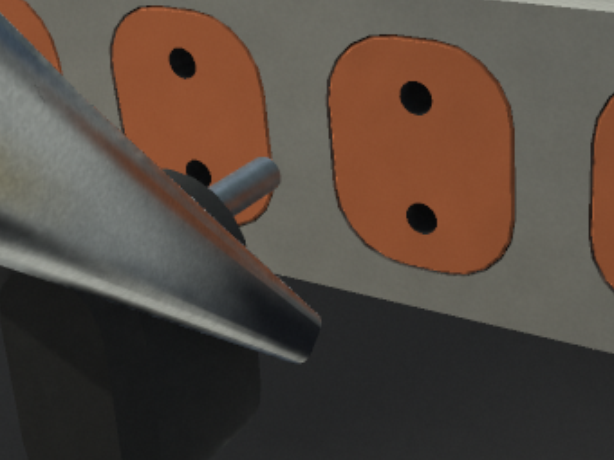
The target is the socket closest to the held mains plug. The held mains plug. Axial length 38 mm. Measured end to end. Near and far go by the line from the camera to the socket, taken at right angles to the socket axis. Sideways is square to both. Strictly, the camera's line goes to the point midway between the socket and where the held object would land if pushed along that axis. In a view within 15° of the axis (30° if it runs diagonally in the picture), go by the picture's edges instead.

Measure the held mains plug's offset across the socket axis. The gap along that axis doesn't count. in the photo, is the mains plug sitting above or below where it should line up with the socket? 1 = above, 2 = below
1
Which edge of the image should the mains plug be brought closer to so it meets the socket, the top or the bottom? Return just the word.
bottom
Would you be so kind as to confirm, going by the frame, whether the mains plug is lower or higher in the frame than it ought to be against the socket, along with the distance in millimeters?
Higher, 4.1 mm
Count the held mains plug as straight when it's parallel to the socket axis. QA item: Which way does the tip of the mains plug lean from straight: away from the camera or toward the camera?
The tip leans 3° away from the camera.
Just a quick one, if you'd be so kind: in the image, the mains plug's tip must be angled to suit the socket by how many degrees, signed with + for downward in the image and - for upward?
-2°
